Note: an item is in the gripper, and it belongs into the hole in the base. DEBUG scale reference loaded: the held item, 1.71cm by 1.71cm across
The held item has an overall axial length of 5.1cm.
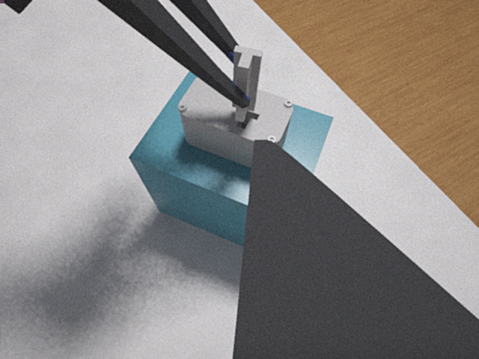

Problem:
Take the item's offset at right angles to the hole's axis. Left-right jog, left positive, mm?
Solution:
-2.5 mm
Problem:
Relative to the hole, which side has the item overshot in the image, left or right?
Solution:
Left
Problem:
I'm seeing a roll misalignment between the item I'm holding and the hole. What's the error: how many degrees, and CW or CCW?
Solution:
10.0° CCW
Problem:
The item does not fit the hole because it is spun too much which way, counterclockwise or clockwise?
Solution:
counterclockwise
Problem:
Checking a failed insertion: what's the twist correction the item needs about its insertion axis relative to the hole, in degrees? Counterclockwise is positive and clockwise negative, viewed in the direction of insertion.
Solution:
-10.0°
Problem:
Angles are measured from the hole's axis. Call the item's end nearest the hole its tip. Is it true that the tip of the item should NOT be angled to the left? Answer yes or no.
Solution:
yes
